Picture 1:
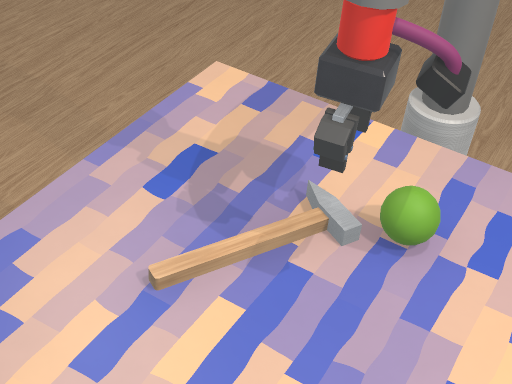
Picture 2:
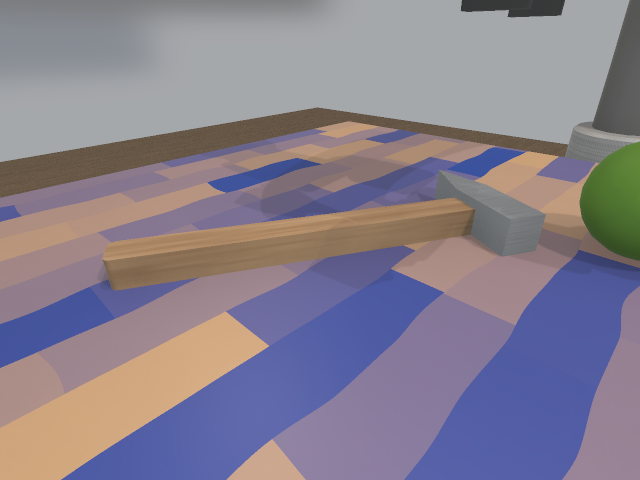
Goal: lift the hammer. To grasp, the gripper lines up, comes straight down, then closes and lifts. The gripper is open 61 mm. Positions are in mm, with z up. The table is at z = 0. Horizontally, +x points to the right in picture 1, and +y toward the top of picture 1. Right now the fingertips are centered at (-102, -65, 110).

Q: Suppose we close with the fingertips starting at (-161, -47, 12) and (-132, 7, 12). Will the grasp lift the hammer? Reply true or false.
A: false
